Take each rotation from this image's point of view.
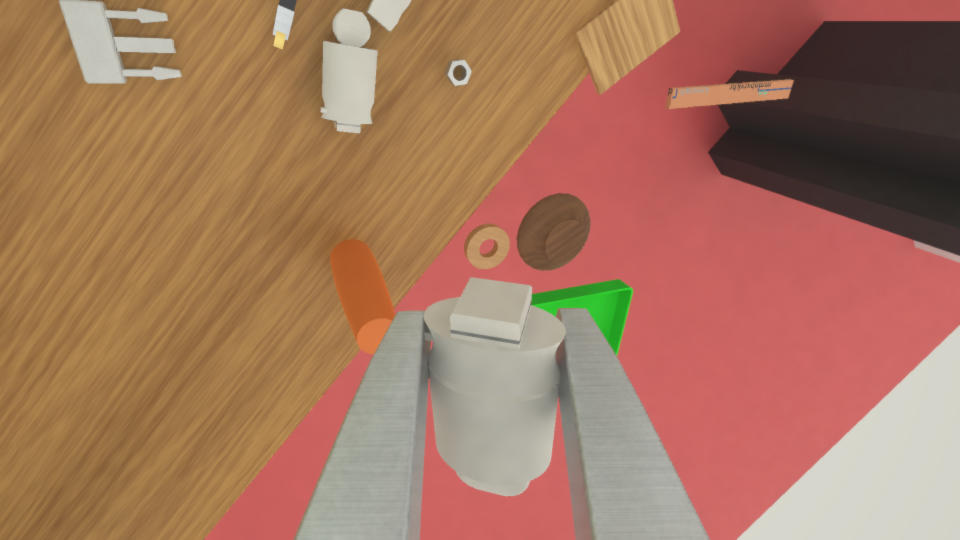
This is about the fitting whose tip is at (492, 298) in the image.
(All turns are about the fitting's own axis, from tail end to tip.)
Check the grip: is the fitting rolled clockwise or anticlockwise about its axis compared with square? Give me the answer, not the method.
clockwise
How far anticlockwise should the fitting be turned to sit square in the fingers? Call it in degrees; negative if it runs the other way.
15.5
